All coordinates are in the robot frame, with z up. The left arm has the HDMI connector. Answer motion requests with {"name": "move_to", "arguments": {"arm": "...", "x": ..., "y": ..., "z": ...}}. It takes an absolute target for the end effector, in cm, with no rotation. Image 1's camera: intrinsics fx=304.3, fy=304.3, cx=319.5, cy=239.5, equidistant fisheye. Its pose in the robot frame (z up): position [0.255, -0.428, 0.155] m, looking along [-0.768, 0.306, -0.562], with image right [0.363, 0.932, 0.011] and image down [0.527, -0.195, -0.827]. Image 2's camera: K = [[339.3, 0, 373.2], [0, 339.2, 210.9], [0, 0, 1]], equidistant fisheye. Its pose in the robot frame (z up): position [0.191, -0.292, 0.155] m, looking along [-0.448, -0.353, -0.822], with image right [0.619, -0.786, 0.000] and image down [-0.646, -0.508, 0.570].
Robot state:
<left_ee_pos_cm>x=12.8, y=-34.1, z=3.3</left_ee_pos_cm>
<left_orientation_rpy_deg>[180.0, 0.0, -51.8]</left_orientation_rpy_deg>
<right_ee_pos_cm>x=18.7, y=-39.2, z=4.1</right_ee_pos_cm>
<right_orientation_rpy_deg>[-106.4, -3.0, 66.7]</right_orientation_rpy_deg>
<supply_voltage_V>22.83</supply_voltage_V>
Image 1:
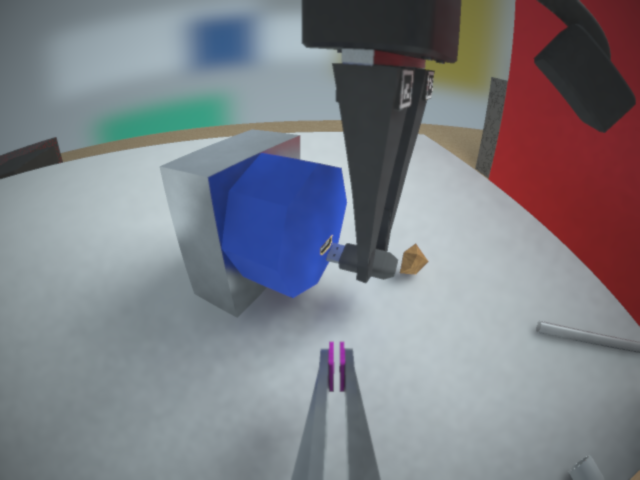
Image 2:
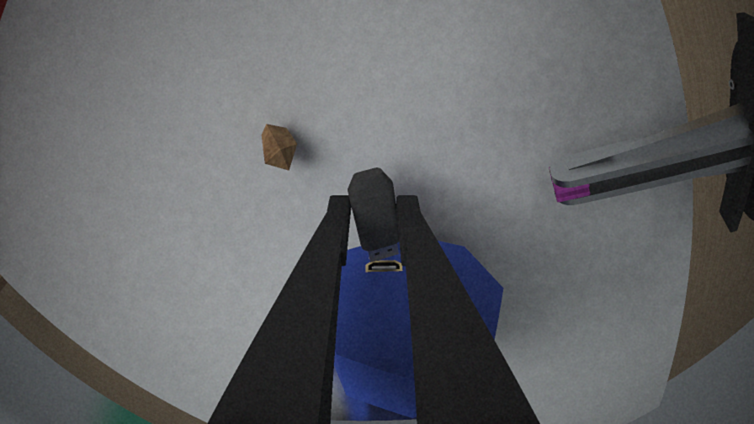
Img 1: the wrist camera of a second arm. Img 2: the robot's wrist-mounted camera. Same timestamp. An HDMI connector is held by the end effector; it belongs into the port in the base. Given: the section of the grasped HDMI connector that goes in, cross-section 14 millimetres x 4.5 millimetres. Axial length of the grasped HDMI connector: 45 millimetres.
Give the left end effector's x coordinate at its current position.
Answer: 12.8 cm
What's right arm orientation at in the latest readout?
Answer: [-106.4, -3.0, 66.7]
